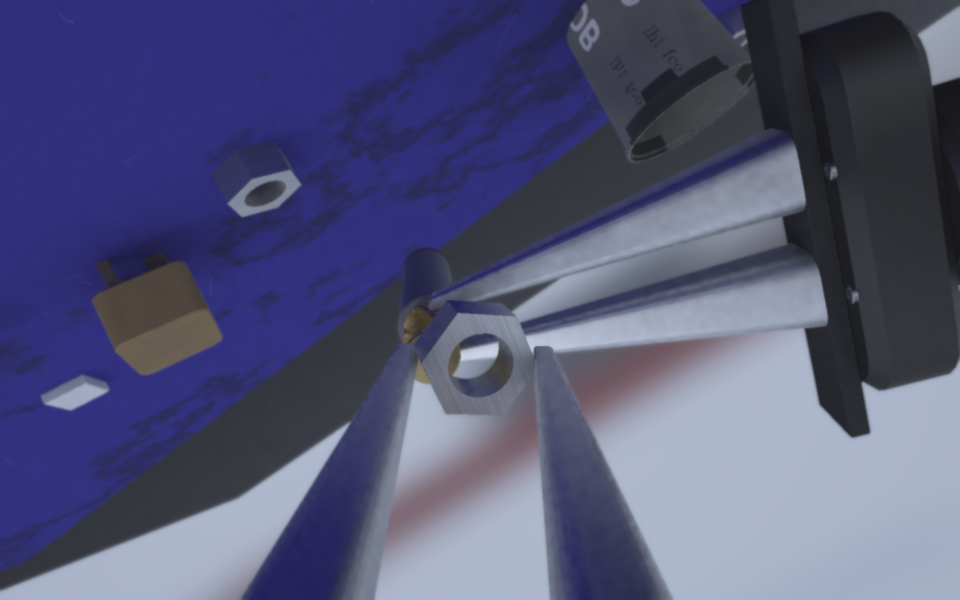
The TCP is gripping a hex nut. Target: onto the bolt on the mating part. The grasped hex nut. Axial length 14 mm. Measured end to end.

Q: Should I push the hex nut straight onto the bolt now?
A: Not yet. Swing the hex nut's rear end 9° left, pivoting on its leading end. Shift the hex nut 9.9 mm left and 2.6 mm away from the camera. Then guide it straight on.

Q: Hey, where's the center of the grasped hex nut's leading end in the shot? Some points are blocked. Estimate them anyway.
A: (468, 348)

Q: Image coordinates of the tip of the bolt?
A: (431, 358)

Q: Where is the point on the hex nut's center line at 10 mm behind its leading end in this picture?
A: (477, 360)

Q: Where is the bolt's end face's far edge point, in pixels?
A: (435, 383)

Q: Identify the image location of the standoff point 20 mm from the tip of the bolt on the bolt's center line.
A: (433, 384)

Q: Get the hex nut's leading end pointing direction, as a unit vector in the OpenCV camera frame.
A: [-0.25, -0.24, 0.94]

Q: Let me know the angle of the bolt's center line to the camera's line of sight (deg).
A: 18°

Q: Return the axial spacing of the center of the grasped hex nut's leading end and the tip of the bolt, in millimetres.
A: 4.5 mm

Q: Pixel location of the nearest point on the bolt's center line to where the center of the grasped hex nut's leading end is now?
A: (432, 363)

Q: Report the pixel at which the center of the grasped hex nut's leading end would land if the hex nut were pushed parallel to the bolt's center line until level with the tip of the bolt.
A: (467, 343)

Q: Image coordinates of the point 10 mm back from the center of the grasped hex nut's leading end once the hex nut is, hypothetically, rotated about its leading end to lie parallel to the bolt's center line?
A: (471, 360)
